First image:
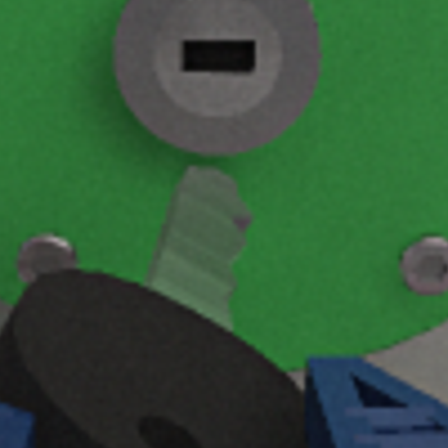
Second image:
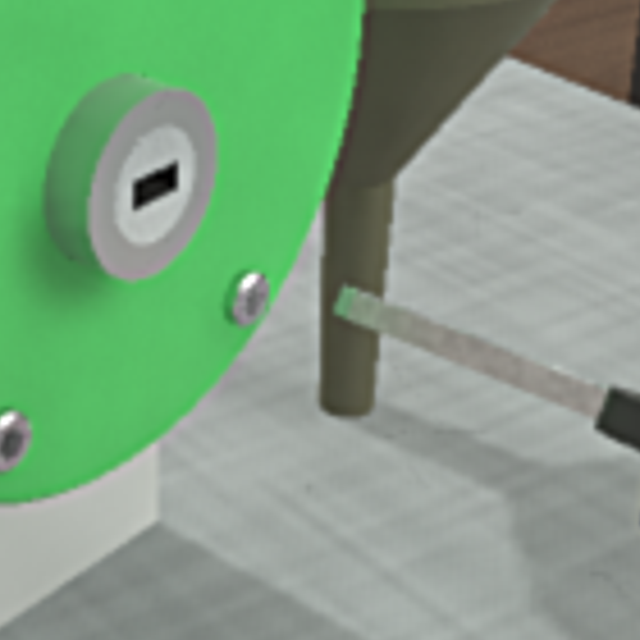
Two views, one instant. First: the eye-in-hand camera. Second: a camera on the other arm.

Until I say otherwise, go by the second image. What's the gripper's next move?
Tilt the held key's rear end 3 deg away from the camera, pivoting on its tip. Twist it 30 deg counterclockwise, as seen from its rear end. Shift the held key 4.3 mm up in the image and 3.1 mm towards the camera. Then guide it straight in.
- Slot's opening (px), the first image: (217, 56)
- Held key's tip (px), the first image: (217, 187)
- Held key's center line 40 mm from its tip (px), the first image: (165, 415)
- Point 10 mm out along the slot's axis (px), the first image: (215, 83)
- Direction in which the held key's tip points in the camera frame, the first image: [0.10, -0.23, 0.97]
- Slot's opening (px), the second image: (155, 185)
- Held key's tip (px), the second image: (343, 299)
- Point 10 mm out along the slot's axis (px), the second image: (233, 212)
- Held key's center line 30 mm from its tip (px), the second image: (626, 412)
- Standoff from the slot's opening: 23.2 mm
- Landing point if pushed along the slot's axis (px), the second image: (157, 230)
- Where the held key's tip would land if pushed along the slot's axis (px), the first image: (220, 107)
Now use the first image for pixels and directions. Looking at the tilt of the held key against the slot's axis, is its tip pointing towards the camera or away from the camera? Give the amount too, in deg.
Away, 1 deg
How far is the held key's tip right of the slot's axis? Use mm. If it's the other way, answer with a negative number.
0.6
